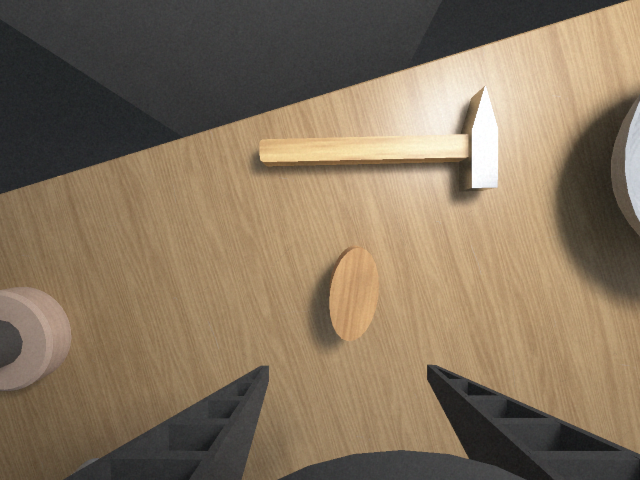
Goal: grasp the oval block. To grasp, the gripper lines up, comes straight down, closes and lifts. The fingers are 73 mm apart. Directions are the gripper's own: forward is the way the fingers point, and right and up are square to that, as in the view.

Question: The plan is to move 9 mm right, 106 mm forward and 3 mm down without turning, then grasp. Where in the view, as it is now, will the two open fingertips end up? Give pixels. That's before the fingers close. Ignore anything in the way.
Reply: (305, 309) and (390, 308)

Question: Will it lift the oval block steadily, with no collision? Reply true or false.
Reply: true

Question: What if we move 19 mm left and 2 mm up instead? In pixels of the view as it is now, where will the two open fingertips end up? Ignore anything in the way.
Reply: (228, 368) and (385, 367)

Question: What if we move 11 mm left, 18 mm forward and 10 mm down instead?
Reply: (256, 373) and (394, 372)
